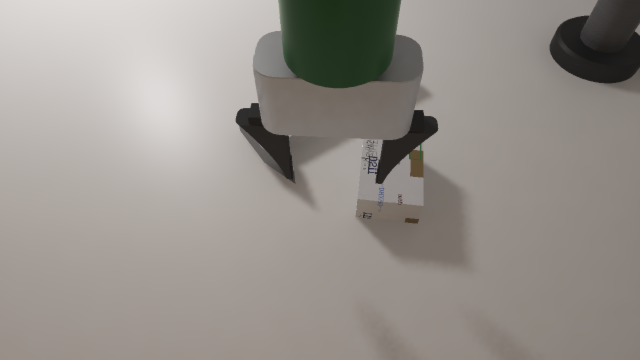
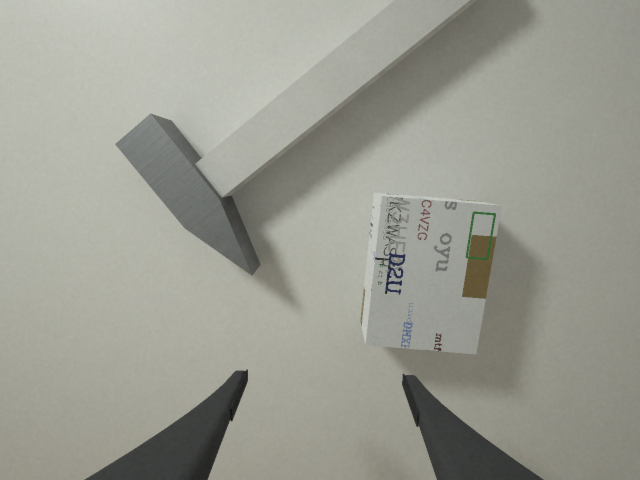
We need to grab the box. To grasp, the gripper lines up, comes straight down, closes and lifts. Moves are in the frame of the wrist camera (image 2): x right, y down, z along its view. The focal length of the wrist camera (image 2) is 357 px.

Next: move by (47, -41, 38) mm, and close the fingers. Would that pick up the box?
Yes.
